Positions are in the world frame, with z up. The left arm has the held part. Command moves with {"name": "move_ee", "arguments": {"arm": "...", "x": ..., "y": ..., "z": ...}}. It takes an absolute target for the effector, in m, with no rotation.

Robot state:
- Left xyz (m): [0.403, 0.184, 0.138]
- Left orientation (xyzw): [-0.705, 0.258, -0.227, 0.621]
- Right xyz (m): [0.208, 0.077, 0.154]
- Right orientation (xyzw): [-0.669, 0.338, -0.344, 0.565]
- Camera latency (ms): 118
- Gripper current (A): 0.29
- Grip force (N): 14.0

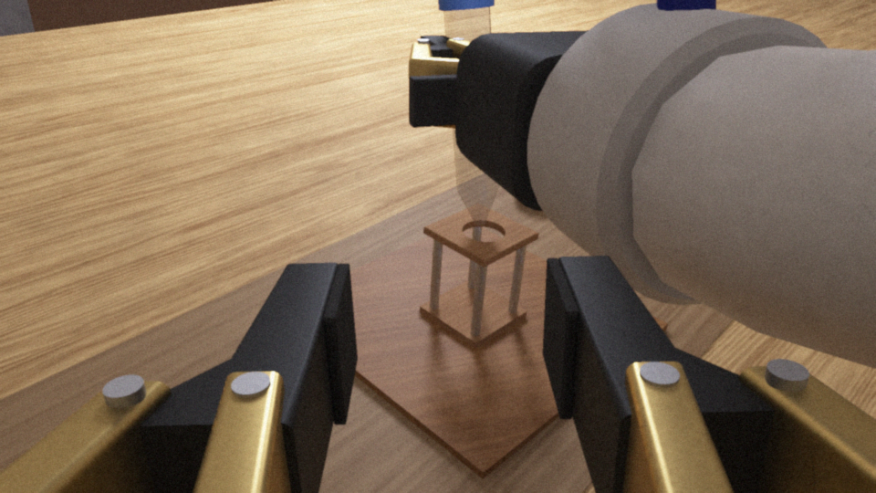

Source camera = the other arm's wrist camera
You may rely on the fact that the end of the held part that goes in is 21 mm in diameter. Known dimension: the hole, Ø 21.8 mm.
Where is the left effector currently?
[0.403, 0.184, 0.138]
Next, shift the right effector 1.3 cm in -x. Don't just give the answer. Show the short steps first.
Now at [0.208, 0.077, 0.154]
Move by [-0.013, 0.000, 0.000]
x: 0.208 - 0.013 = 0.195
y: 0.077 + 0.000 = 0.077
z: 0.154 + 0.000 = 0.154
Final answer: {"name": "move_ee", "arguments": {"arm": "right", "x": 0.195, "y": 0.077, "z": 0.154}}
